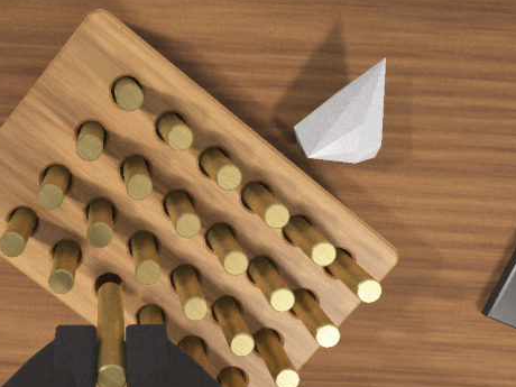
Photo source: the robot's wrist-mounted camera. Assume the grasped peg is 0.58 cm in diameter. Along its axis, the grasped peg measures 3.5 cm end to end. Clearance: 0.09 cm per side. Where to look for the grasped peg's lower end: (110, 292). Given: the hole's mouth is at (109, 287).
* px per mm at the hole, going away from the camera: 3.7
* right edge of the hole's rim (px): (124, 287)
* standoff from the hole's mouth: 12.6 mm

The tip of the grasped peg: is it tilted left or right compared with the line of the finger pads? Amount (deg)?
0°
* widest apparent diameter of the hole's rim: 30 px
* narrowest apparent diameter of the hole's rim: 28 px
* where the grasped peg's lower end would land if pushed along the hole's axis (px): (110, 275)
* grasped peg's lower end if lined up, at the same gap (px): (109, 306)
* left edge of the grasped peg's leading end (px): (97, 293)

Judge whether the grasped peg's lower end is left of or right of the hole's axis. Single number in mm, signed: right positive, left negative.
0.3

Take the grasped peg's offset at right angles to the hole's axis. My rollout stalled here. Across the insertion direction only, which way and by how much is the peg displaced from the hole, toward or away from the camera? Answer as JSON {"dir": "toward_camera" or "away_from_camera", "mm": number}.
{"dir": "toward_camera", "mm": 3.4}
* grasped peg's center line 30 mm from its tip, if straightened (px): (110, 349)

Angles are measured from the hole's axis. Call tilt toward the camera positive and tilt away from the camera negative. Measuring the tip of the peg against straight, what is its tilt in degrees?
+6°

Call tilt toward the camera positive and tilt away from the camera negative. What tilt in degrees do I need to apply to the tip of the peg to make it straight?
-6°
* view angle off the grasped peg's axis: 26°
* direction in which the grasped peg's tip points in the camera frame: [0.00, -0.28, 0.96]
